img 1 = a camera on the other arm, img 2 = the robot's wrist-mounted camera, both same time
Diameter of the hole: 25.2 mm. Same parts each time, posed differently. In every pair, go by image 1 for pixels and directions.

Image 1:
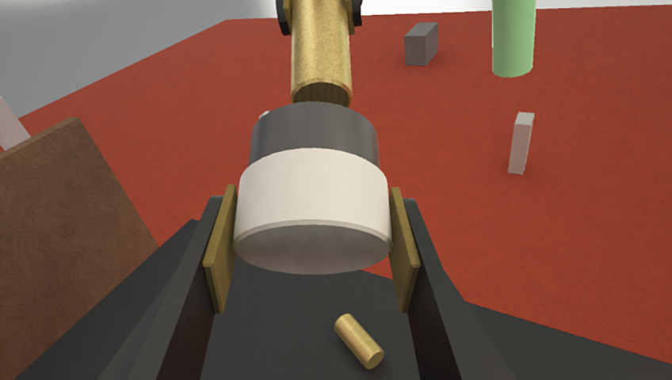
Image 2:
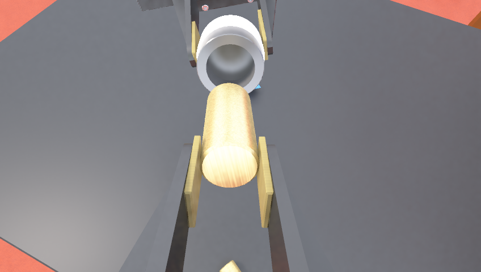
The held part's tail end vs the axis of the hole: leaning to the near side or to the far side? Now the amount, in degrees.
1 degree to the near side
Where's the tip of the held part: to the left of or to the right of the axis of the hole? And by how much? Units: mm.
1.9 mm right
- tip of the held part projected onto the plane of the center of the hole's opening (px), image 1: (321,157)

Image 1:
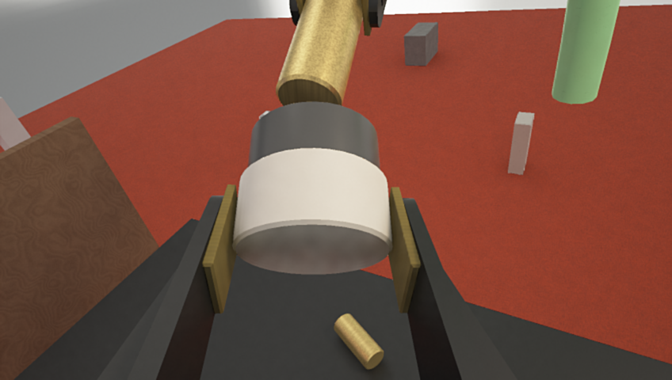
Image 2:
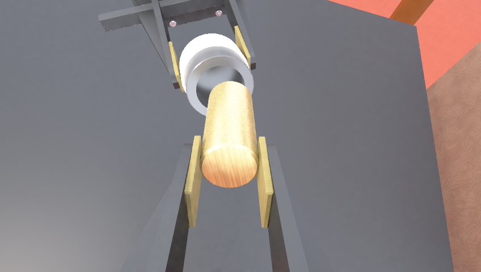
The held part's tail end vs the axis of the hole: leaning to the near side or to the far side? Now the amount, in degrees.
2 degrees to the near side
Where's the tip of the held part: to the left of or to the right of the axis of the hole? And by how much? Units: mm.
2.2 mm left
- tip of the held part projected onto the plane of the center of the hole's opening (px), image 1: (307,140)

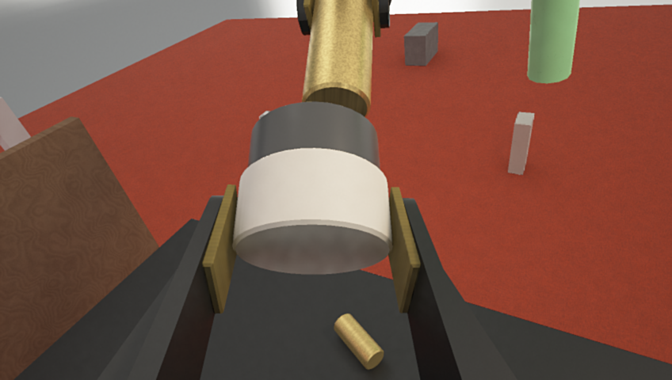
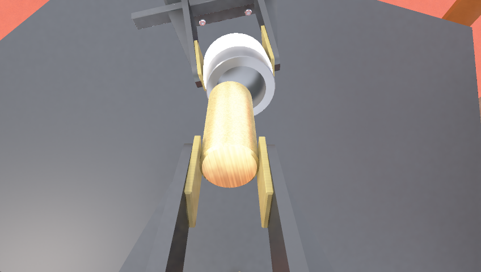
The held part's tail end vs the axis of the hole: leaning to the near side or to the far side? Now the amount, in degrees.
1 degree to the near side
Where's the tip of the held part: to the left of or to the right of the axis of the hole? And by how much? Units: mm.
6.0 mm right
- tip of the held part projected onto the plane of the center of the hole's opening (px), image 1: (336,139)

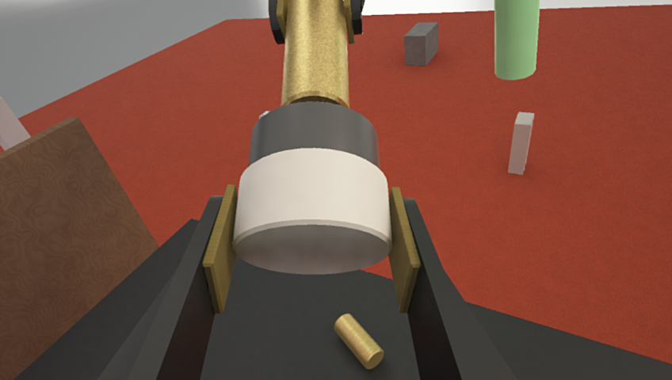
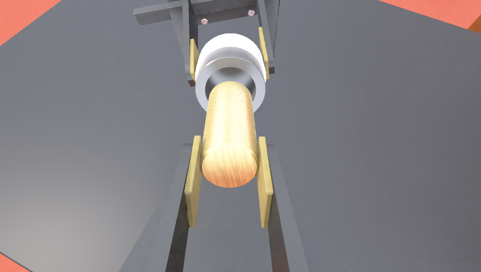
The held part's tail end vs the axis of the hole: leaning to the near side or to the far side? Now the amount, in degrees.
0 degrees
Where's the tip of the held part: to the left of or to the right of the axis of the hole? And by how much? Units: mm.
0.0 mm
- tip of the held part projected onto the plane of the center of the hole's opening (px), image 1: (314,142)

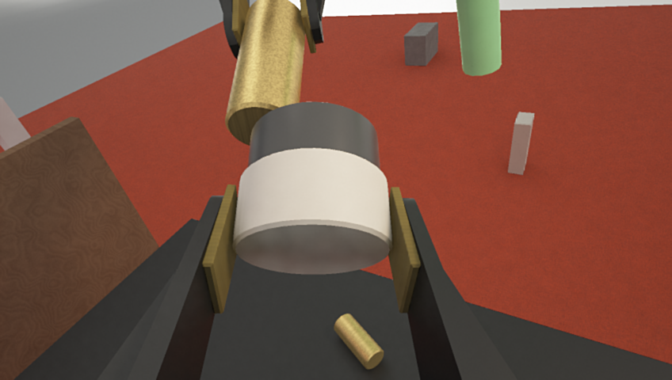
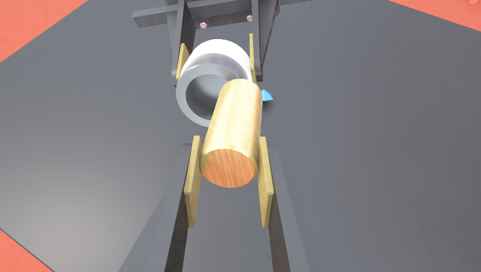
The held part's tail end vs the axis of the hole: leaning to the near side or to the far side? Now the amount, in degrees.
2 degrees to the far side
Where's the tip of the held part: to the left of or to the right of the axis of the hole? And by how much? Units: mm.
15.1 mm left
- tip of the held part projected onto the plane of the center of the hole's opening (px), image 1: (260,139)

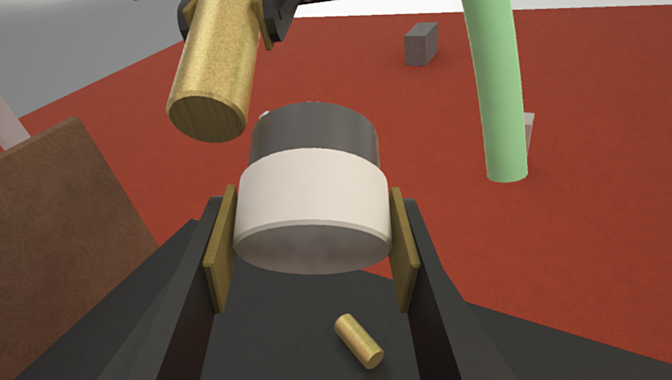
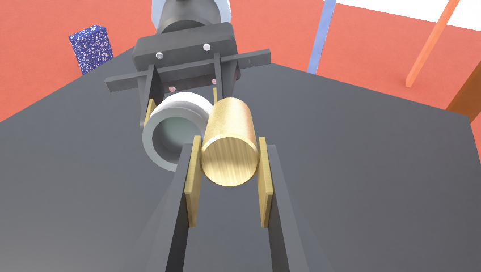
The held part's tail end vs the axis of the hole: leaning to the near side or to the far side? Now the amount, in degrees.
3 degrees to the far side
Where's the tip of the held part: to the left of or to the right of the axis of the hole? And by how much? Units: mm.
29.0 mm left
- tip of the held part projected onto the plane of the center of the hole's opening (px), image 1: (206,123)
